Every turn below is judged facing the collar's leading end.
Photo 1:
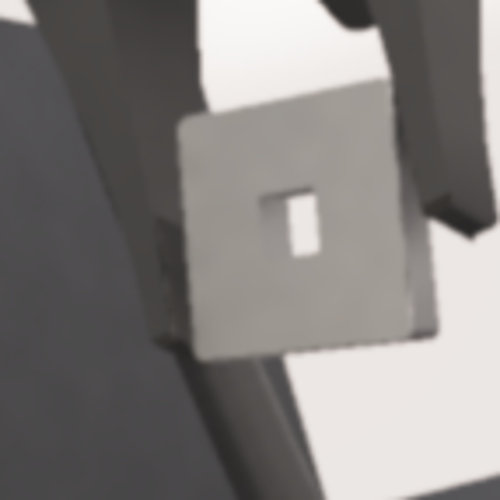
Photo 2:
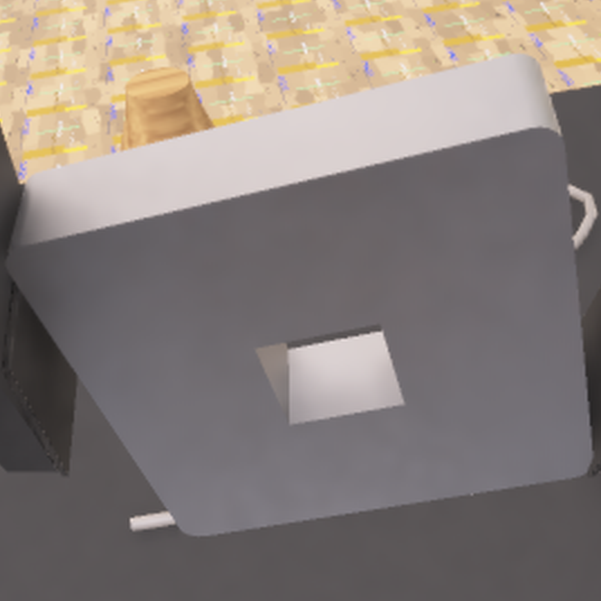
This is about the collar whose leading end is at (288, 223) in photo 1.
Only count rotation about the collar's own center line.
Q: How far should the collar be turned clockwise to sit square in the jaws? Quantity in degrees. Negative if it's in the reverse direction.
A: -16
